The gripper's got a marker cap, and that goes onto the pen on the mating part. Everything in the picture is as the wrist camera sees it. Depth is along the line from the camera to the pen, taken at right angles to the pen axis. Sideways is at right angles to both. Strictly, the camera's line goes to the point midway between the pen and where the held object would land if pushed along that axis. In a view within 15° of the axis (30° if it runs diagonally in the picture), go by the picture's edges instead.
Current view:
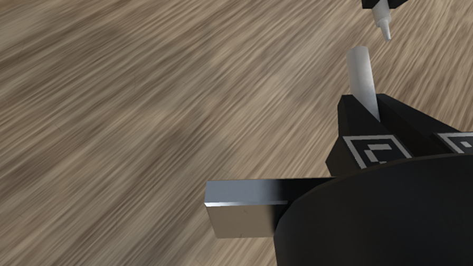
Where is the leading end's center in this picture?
(356, 52)
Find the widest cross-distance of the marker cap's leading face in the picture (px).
23 px
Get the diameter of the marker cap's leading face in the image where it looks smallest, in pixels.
11 px
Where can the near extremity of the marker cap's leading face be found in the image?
(354, 46)
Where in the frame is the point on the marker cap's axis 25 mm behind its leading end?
(363, 102)
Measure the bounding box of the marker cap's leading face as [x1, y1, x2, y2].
[345, 45, 367, 58]
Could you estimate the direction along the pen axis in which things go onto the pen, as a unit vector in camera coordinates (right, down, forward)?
[0.01, -0.96, 0.27]
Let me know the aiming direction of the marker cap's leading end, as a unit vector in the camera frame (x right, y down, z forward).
[0.05, -0.96, 0.27]
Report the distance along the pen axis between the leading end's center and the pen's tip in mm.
0.3 mm
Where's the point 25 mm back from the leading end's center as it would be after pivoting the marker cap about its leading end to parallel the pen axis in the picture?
(365, 102)
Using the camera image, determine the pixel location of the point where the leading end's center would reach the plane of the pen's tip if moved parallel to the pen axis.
(356, 51)
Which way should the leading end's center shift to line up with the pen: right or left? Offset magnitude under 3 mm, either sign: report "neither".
Right
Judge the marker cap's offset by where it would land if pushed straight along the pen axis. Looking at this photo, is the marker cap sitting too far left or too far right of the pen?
It's sitting too far left.
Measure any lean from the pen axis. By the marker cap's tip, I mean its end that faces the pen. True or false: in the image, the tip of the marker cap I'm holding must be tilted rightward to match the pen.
False
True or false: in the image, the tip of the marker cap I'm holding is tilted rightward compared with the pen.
True
